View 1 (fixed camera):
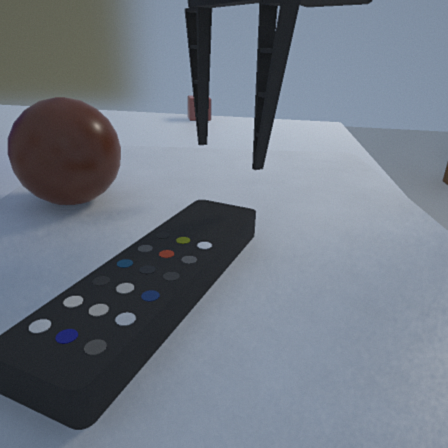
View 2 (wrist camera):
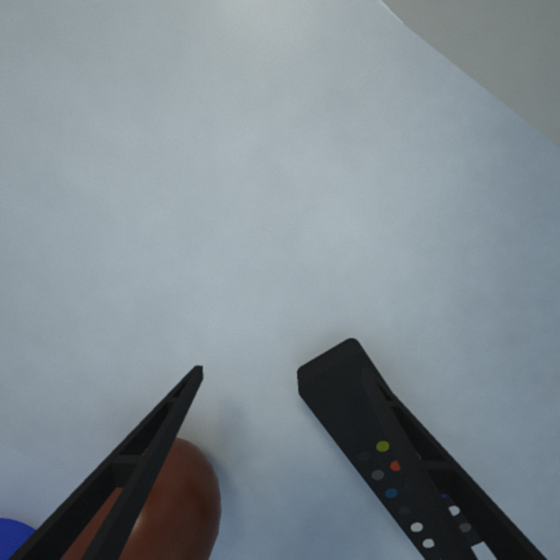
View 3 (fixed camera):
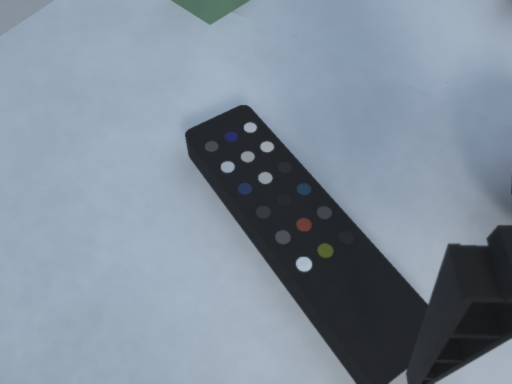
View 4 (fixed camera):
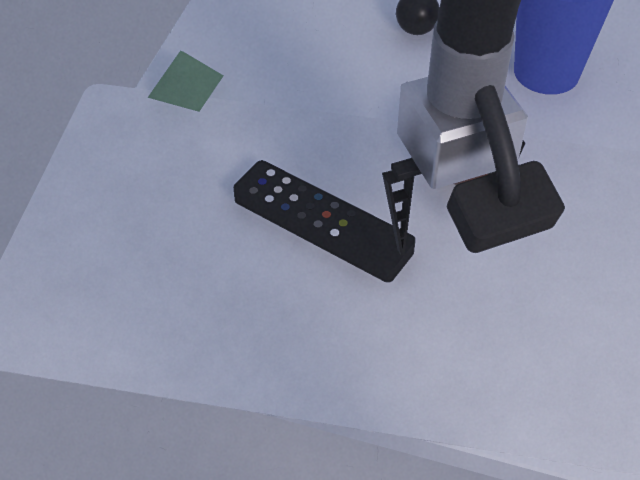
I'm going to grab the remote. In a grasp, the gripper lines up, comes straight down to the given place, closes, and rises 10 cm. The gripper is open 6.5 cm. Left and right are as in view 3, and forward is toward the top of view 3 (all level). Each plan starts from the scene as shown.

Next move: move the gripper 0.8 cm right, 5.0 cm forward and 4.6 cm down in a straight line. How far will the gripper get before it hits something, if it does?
About 3.6 cm

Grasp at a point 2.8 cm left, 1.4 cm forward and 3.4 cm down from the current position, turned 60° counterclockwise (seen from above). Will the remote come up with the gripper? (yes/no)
no

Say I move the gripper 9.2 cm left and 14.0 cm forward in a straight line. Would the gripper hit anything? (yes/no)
no

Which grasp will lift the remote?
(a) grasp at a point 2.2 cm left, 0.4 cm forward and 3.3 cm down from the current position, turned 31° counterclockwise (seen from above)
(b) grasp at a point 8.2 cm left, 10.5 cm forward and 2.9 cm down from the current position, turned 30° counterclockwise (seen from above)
(b)

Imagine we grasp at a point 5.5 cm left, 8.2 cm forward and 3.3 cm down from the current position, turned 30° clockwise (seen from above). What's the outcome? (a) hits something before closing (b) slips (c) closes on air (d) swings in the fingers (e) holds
a

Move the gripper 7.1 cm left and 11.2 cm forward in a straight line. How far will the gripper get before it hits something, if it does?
All the way

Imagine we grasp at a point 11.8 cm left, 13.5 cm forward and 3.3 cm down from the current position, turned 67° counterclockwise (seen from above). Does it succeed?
No.

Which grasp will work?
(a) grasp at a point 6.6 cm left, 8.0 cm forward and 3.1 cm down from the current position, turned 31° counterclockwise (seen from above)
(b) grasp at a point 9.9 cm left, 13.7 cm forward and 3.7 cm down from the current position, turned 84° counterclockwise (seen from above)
(a)

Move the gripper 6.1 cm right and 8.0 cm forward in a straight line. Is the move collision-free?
No.

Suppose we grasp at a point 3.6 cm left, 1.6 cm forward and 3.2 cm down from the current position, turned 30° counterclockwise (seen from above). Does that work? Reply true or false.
true

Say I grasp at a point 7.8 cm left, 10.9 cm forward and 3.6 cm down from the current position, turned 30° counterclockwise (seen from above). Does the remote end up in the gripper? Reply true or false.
true

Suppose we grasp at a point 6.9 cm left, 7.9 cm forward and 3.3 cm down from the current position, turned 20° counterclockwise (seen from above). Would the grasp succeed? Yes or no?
Yes

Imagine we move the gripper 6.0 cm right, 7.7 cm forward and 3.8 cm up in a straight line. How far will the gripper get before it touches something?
All the way

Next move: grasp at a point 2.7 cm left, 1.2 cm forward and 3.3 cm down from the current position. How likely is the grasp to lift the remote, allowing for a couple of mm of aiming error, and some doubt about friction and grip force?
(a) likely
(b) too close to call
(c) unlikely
c

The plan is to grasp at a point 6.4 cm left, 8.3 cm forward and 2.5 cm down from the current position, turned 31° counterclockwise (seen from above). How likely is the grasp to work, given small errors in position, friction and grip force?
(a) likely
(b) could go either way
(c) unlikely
b
